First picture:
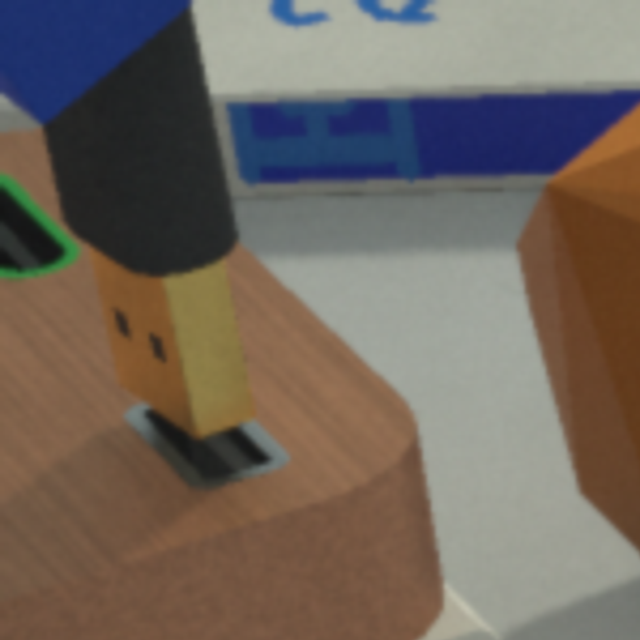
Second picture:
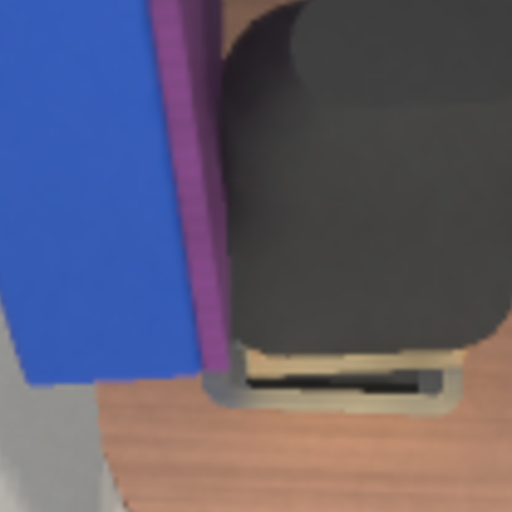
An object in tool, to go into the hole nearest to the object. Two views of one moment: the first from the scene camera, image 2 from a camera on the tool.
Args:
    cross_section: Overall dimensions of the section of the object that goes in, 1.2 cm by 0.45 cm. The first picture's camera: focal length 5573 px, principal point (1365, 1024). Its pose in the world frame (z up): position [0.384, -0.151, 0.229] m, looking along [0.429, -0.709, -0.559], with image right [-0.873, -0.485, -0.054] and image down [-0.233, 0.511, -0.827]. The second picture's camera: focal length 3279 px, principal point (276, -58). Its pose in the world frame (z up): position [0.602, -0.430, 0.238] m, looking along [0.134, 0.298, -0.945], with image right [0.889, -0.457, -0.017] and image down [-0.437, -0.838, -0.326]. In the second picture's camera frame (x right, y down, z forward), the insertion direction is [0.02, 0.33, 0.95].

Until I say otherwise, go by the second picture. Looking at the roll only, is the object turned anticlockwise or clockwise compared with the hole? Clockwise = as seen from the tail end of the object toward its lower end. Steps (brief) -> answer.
Across its lower end, its midline runs from (243, 337) to (461, 327)
Matched to the hole, that would run from (243, 327) to (461, 337)
So it's rolled about 5° anticlockwise
Answer: Anticlockwise
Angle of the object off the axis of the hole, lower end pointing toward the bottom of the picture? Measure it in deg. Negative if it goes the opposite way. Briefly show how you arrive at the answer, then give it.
Lower end at (352, 332)
50 mm back along its center line: (414, 66)
If it were straight, that would be at (358, 69)
The difference has a component of 3.3 px toward the top of the picture
At about 23.61 px/mm, that's 3.3 / 23.61 = 0.1 mm
Its tail end leans asin(0.1 / 50) = 0° that way
Answer: 0
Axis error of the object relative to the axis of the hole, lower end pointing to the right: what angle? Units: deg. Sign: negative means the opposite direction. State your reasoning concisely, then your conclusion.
Lower end at (352, 332)
50 mm back along its center line: (414, 66)
If it were straight, that would be at (358, 69)
The difference has a component of 56.4 px to the right
At about 24.66 px/mm, that's 56.4 / 24.66 = 2.3 mm
Its tail end leans asin(2.3 / 50) = 3° that way, so its lower end points to the left
Answer: -3
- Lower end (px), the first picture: (187, 403)
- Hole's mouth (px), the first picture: (206, 437)
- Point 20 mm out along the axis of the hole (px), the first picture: (153, 161)
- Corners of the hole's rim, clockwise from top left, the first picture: (139, 412), (205, 392), (274, 462), (206, 483)
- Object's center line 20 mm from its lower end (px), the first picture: (127, 122)
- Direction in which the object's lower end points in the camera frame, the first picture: [0.08, 0.85, 0.53]
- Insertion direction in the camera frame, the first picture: [0.05, 0.83, 0.56]
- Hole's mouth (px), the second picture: (333, 349)
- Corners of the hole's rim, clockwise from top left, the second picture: (225, 303), (444, 312), (442, 395), (221, 387)
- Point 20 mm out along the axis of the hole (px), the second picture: (333, 265)
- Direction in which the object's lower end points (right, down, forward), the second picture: [-0.03, 0.33, 0.94]
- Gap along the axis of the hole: 2.3 mm
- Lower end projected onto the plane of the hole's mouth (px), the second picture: (352, 341)
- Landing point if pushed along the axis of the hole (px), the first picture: (193, 433)
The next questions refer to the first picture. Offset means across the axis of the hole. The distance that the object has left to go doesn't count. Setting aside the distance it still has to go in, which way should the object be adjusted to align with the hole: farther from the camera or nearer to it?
Nearer
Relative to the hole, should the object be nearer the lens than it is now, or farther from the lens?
Nearer
